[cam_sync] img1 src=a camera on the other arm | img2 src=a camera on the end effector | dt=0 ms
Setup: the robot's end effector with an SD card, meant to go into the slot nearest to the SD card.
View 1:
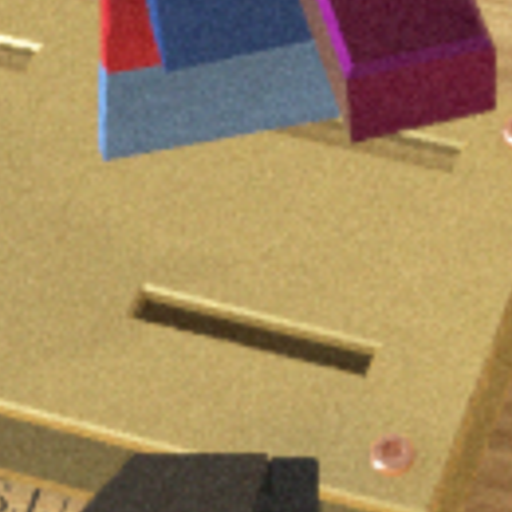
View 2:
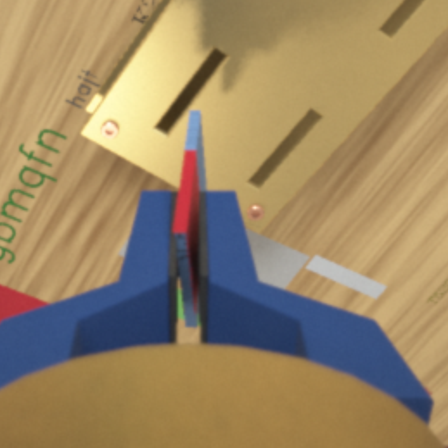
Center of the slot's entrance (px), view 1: (253, 329)
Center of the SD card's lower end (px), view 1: (226, 130)
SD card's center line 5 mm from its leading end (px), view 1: (229, 95)
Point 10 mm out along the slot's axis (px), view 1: (244, 268)
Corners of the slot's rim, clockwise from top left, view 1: (144, 287), (377, 345), (365, 373), (130, 314)
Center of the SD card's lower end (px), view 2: (199, 157)
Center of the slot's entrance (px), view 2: (189, 94)
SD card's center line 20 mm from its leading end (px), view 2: (191, 229)
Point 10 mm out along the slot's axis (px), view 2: (190, 114)
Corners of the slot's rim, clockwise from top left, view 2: (214, 48), (228, 57), (166, 136), (153, 129)
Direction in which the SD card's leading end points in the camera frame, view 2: [0.08, -0.59, 0.80]
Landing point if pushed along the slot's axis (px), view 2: (197, 95)
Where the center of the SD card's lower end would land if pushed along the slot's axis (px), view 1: (253, 315)
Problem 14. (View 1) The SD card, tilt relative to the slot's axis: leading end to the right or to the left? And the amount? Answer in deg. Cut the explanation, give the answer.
9° left
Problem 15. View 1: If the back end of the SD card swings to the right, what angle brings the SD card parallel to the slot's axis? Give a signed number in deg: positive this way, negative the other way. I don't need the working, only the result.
-9
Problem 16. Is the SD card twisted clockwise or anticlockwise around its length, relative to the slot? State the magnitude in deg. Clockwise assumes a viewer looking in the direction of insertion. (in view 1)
38° anticlockwise
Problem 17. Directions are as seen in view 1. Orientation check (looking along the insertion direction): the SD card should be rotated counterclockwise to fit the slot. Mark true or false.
False
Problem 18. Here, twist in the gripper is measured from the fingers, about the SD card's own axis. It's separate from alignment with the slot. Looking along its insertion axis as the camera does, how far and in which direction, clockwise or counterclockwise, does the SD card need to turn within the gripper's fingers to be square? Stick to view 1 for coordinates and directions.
It needs to turn 4° clockwise in the fingers.
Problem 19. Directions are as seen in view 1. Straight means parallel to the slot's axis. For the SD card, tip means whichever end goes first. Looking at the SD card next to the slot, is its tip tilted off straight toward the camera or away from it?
Its tip is tilted off away from the camera.
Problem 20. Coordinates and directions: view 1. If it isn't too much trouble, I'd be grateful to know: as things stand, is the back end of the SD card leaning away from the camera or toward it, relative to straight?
Toward
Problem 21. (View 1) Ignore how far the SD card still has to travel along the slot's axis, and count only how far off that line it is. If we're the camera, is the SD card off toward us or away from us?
away from us
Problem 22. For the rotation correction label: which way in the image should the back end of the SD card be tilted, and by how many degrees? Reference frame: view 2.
Right, 5°
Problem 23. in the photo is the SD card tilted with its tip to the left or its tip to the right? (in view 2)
right
